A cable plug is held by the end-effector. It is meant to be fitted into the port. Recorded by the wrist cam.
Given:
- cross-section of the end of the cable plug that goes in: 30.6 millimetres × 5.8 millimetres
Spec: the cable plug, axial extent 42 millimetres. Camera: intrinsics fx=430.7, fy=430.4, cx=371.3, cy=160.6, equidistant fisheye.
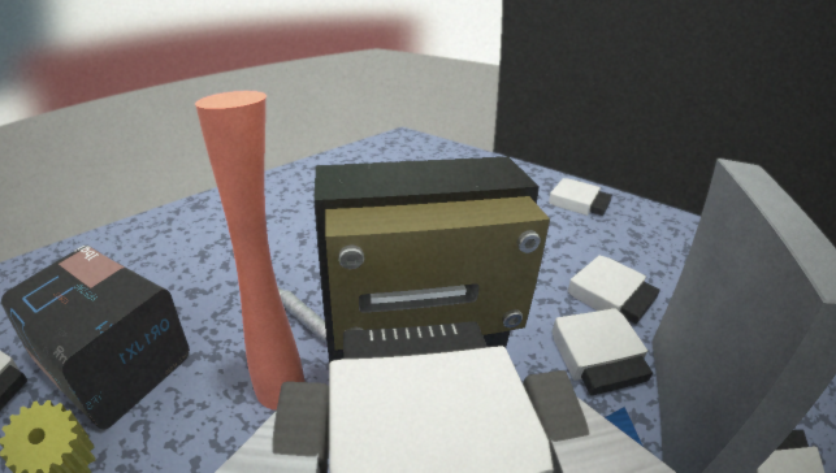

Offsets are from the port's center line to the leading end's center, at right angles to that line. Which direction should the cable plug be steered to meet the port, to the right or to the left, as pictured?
It should be steered to the right.

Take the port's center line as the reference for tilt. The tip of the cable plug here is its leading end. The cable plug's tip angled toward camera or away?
away

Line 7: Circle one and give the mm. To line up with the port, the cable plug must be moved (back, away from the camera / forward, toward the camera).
Back, away from the camera, 1 mm
